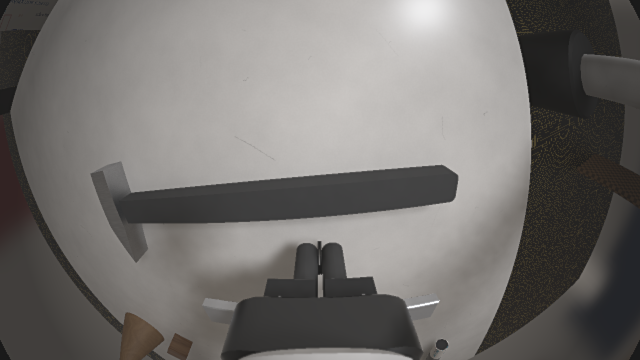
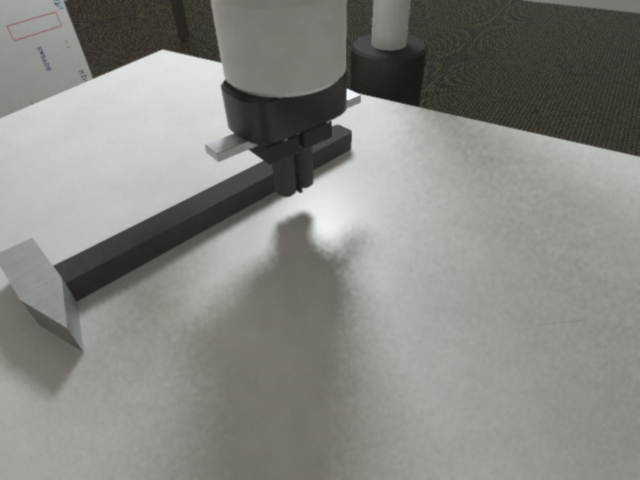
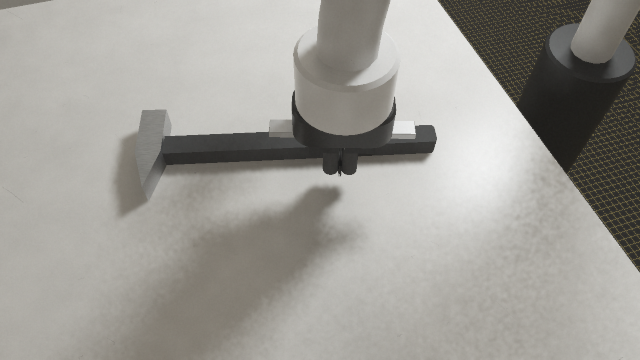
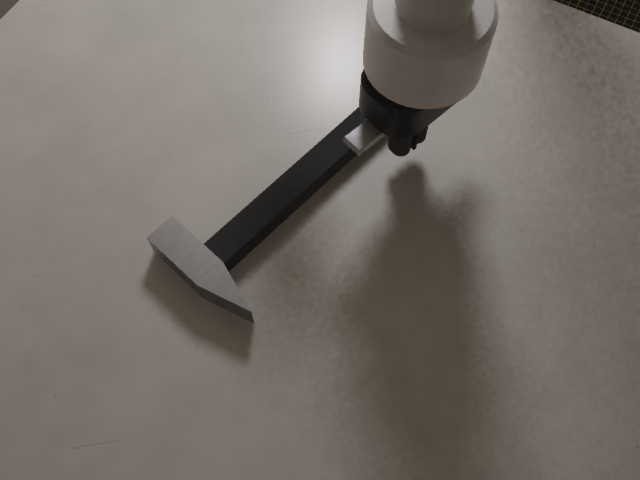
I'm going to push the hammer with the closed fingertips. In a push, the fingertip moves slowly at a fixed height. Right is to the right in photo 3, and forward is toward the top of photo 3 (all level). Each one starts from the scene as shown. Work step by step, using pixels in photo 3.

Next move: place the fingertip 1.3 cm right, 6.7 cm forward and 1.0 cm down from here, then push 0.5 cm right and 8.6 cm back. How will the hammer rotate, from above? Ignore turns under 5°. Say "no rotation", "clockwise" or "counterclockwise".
Center of mass: (176, 146)
Path: (351, 118) to (361, 193)
Looking along the push, its line passes 16.0 cm left of the center of mass.
Pushing on the left turns it clockwise.
Answer: clockwise

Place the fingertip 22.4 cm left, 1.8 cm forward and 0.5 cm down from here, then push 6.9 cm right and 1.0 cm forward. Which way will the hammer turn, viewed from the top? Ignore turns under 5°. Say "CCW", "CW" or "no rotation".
Center of mass: (176, 146)
Path: (85, 154) to (165, 146)
Looking along the push, its line passes 0.1 cm left of the center of mass.
That leaves almost no lever to turn it.
Answer: no rotation

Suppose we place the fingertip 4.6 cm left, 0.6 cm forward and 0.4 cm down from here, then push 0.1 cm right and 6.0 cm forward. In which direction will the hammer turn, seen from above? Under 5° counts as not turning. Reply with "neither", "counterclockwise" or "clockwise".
Center of mass: (176, 146)
Path: (286, 165) to (289, 114)
Looking along the push, its line passes 9.9 cm right of the center of mass.
Pushing on the right turns it counterclockwise.
Answer: counterclockwise
